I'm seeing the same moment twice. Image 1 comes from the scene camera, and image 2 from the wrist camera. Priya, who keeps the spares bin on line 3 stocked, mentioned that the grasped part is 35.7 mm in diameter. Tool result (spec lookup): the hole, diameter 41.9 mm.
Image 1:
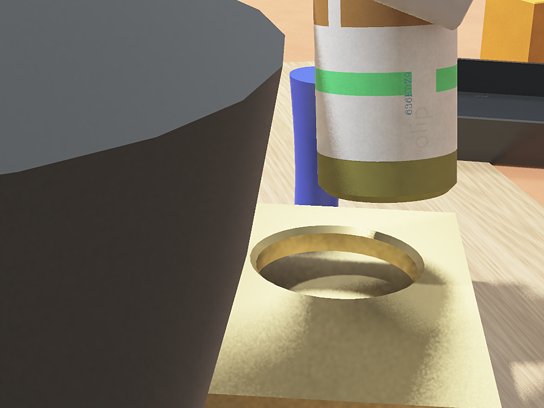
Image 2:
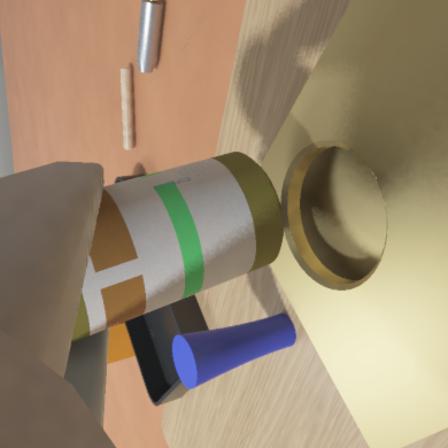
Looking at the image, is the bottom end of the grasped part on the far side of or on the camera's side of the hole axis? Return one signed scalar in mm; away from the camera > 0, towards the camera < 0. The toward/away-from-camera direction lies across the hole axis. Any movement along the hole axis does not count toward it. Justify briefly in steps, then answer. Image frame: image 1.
Image 1: leading end at x=387, y=189, hole at x=336, y=259
Image 2: leading end at x=252, y=207, hole at x=327, y=216
Let g be the gap along the axis, d the offset away from image 1's camera, and s the offset to the right in image 1
s ≈ 11.8 mm
In image 1 it looks 18.9 mm out along the axis: 0.91 g + 0.42 d - 0.01 s = 18.9
In image 2 it looks -6.7 mm across the axis (down is positive): 0.48 d - 0.88 s = -6.7
Solving: g = 17.4 mm, d = 7.7 mm
=> 7.7

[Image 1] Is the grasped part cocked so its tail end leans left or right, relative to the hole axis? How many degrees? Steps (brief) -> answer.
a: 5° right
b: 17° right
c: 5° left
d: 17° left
Leading end at x=387, y=189
30 mm back along its center line: x=385, y=73
If it were straight, that would be at x=395, y=76
The difference has a component of 9.5 px left
At about 4.01 px/mm, that's 9.5 / 4.01 = 2.4 mm
Its tail end leans asin(2.4 / 30) = 5° that way, so its leading end points right
=> c

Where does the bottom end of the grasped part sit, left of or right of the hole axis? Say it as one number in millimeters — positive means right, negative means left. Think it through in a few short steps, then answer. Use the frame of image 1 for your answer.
Leading end at x=387, y=189, hole at x=336, y=259
Gap along the axis ≈ 17.5 mm
Pushed straight in, it lands at x=382, y=250
Its miss has a component of 45.1 px right
Scale that way ≈ 3.83 px/mm
Offset = 45.1 / 3.83 = 11.8 mm
=> 11.8

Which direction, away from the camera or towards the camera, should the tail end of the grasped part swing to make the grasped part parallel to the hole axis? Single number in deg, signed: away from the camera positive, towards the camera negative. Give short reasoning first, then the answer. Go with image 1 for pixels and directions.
If it were straight, the grasped part would be seen about 69° from end-on
It's seen about 77° from end-on
Its tail end leans 77 - 69 = 8° away from the camera, so its leading end points towards the camera
=> -8
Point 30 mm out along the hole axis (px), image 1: x=343, y=150
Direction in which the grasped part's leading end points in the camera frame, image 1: [0.03, 0.97, 0.23]
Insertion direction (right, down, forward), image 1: [-0.03, 0.93, 0.37]
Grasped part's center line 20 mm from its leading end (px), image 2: x=194, y=226
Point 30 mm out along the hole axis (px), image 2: x=243, y=231
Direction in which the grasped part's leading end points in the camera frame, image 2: [0.87, -0.29, 0.40]
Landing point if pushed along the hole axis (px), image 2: x=297, y=200
